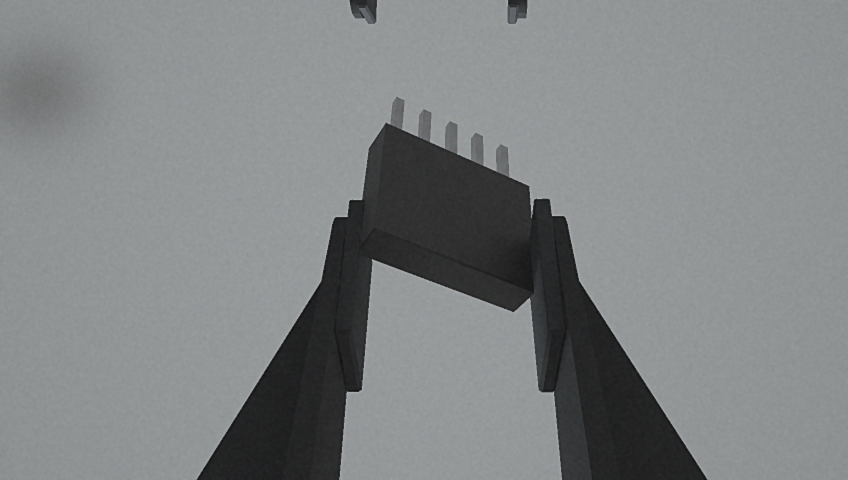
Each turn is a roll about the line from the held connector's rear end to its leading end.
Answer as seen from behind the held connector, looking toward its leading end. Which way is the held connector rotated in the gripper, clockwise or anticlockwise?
clockwise
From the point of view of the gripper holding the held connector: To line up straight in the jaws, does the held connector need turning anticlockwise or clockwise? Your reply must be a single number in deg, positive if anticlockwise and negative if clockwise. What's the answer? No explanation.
30
